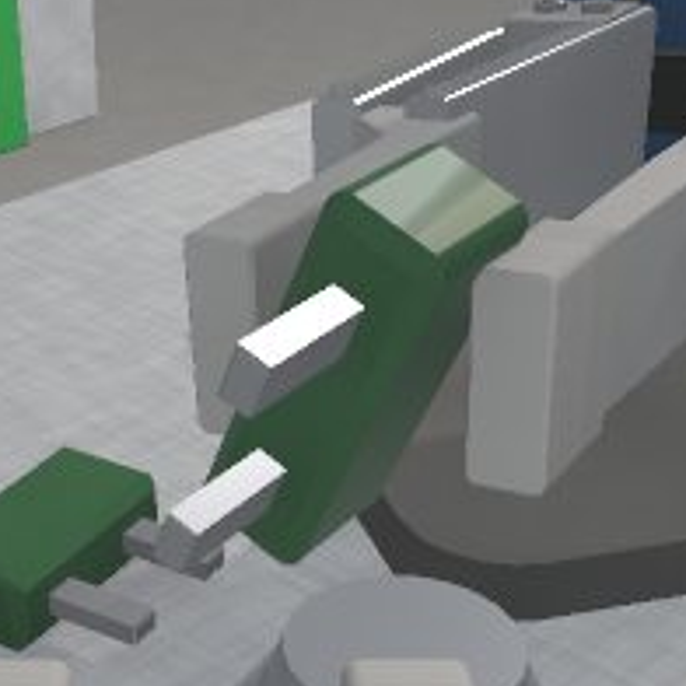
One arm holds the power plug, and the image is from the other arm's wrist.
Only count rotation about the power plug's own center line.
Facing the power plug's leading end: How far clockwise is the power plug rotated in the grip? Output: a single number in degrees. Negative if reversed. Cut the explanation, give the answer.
28
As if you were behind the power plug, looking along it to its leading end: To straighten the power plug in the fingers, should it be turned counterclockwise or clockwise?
Clockwise
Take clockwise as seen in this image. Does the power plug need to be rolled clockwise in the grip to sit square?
No
